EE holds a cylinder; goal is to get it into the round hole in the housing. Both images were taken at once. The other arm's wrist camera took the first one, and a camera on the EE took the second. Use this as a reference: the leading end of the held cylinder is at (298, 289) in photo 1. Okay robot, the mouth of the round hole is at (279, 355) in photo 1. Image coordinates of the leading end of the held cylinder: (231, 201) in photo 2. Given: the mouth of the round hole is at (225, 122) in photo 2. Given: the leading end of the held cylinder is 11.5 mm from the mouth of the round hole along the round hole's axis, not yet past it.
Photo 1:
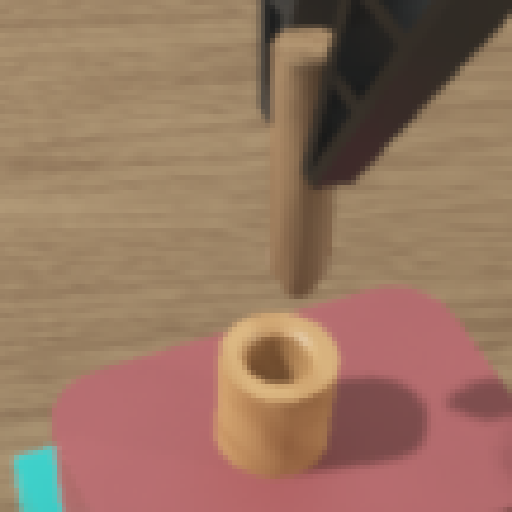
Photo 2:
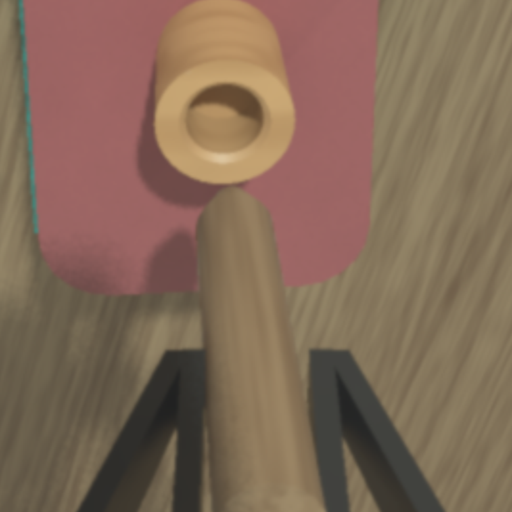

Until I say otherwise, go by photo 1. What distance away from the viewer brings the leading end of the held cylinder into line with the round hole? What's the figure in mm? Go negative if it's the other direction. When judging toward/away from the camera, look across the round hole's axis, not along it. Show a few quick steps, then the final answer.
Photo 1: tip at (298, 289), round hole at (279, 355)
Photo 2: tip at (231, 201), round hole at (225, 122)
Let g be the gap along the axis, d the offset away from photo 1's camera, and s the offset to the right in photo 1
s ≈ 1.5 mm
In photo 1 it looks 8.4 mm out along the axis: 0.67 g + 0.74 d = 8.4
In photo 2 it looks -0.2 mm across the axis (right is positive): 0.83 d - 0.56 s = -0.2
Solving: g = 11.7 mm, d = 0.8 mm
=> -0.8
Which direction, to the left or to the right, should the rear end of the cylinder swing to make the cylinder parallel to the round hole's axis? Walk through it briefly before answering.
Tip at (298, 289)
30 mm back along its center line: (306, 94)
If it were straight, that would be at (318, 93)
The difference has a component of 11.8 px to the left
At about 9.34 px/mm, that's 11.8 / 9.34 = 1.3 mm
Its rear end leans asin(1.3 / 30) = 2° that way, so its tip points to the right
=> Right
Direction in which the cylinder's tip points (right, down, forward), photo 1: [0.00, 0.59, 0.81]
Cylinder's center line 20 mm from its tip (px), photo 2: (248, 347)
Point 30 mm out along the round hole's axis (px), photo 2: (244, 324)
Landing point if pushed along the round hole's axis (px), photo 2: (225, 137)
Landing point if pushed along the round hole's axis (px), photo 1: (291, 352)
